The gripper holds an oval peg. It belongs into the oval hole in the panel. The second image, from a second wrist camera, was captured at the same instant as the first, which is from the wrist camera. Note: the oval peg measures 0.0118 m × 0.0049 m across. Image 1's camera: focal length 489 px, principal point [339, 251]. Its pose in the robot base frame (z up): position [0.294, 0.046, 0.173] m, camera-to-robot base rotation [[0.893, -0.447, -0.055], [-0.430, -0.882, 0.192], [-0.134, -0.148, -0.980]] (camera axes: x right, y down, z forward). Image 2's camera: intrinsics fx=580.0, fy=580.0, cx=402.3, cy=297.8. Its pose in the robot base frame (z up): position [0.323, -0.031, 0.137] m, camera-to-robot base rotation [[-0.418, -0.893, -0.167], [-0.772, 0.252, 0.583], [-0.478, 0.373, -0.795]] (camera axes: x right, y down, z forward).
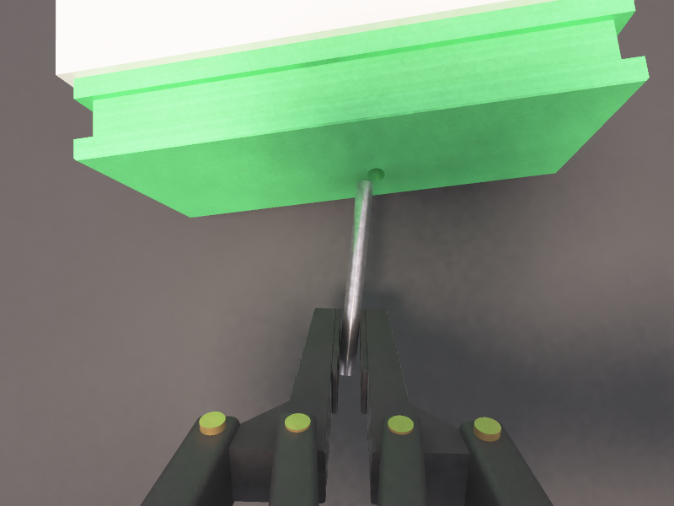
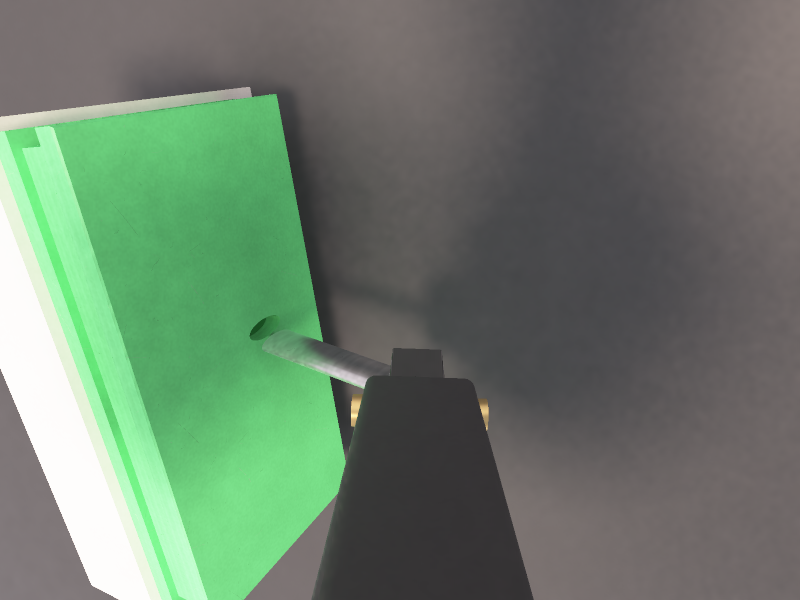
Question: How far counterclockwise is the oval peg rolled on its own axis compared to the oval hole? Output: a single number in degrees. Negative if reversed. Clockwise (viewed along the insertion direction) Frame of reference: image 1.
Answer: -6
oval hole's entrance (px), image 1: [376, 174]
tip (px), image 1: [365, 186]
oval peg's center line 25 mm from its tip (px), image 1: [356, 270]
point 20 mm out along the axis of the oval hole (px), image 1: [383, 241]
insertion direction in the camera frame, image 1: [-0.09, -0.98, 0.16]
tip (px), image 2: [276, 340]
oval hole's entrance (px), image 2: [265, 327]
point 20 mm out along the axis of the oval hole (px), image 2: [325, 335]
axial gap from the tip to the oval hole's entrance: 2.9 mm
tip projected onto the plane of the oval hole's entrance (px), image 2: [268, 339]
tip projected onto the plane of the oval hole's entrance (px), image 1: [364, 176]
